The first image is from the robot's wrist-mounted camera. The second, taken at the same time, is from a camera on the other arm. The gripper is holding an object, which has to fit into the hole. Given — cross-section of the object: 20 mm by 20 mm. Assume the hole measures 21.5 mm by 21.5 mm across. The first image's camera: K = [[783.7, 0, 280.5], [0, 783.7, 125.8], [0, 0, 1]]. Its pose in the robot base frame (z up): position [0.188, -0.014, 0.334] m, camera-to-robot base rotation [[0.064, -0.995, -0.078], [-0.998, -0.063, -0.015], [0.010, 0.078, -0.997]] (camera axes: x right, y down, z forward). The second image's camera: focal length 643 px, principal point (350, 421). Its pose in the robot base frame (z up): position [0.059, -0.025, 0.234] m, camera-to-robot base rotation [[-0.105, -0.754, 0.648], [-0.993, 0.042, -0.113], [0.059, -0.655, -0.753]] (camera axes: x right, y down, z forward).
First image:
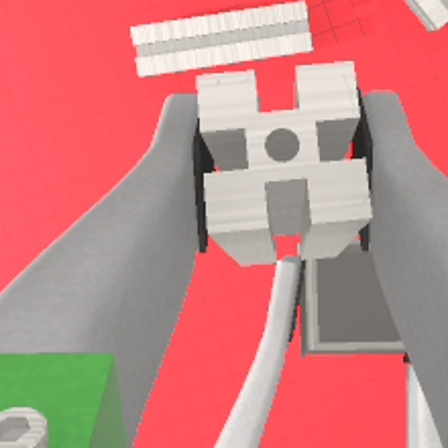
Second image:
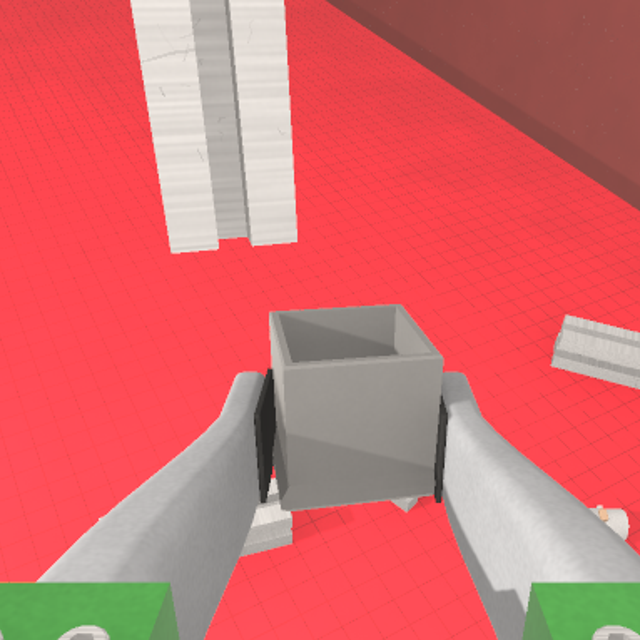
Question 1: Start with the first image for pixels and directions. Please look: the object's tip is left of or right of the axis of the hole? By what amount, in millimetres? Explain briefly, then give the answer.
Tip at (284, 213), hole at (365, 292)
Gap along the axis ≈ 13.4 mm
Pushed straight in, it lands at (282, 222)
Its miss has a component of 81.5 px left
Scale that way ≈ 4.43 px/mm
Offset = 81.5 / 4.43 = 18.4 mm
So: Left, 18.4 mm
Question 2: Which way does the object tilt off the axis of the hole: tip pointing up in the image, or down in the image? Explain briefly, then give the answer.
Tip at (284, 213)
50 mm back along its center line: (283, 173)
If it were straight, that would be at (292, 161)
The difference has a component of 11.6 px down in the image
At about 6.56 px/mm, that's 11.6 / 6.56 = 1.8 mm
Its rear end leans asin(1.8 / 50) = 2° that way, so its tip points up in the image
So: Up
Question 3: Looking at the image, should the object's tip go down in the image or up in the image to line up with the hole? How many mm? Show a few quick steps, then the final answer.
Tip at (284, 213), hole at (365, 292)
Gap along the axis ≈ 13.4 mm
Pushed straight in, it lands at (282, 222)
Its miss has a component of 69.0 px up in the image
Scale that way ≈ 4.48 px/mm
Offset = 69.0 / 4.48 = 15.4 mm
So: Down, 15.4 mm
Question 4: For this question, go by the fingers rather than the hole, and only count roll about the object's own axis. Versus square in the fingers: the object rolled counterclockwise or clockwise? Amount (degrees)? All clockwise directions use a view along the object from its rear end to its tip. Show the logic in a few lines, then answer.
Across its tip, its midline runs from (237, 218) to (331, 209)
Square in the fingers, that would run from (236, 214) to (331, 213)
So it's rolled about 5° counterclockwise
So: Counterclockwise, 5°
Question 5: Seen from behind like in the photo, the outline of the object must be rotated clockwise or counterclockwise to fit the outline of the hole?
clockwise
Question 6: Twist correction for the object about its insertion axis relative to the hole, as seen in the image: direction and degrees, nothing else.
clockwise 4°
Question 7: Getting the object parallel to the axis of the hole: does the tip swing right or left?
Left
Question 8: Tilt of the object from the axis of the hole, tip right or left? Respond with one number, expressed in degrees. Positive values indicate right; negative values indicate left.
2
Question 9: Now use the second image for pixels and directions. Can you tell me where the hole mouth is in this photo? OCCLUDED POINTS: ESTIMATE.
(349, 331)
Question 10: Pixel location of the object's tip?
(228, 231)
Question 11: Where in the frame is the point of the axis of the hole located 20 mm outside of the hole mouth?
(350, 206)
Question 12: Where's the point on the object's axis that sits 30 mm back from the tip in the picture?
(205, 25)
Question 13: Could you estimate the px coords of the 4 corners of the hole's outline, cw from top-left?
(278, 313), (395, 306), (431, 352), (292, 362)
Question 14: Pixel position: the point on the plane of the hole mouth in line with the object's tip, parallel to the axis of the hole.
(235, 306)
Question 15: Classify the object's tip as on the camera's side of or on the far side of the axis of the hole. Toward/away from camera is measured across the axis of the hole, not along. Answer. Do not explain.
Far side
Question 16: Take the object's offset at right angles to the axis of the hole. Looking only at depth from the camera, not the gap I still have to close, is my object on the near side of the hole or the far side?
It's on the far side.
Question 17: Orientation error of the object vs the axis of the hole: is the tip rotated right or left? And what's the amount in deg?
Right, 1°
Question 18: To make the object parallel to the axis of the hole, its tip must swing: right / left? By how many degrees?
Left, 1°
